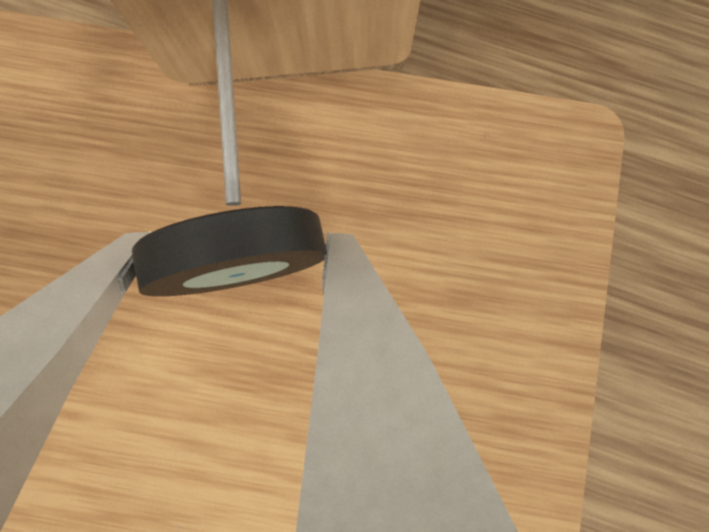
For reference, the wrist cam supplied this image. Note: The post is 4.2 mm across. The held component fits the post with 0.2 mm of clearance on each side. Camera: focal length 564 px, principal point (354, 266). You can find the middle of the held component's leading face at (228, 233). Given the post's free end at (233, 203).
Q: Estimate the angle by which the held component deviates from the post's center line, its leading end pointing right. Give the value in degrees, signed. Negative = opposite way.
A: -7
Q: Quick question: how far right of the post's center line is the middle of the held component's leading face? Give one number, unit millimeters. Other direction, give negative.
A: -1.8
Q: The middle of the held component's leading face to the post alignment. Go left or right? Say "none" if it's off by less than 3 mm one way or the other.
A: none
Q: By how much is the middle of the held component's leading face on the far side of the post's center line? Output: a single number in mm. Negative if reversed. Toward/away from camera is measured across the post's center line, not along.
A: 2.2
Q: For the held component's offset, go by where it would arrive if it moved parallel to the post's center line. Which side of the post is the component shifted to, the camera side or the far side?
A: The far side, 2.2 mm.
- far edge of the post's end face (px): (233, 205)
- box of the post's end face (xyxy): [225, 201, 241, 205]
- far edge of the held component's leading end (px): (230, 251)
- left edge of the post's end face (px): (225, 204)
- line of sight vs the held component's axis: 77 degrees
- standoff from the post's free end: 7.7 mm
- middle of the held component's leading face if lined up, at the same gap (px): (235, 231)
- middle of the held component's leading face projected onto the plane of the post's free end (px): (226, 206)
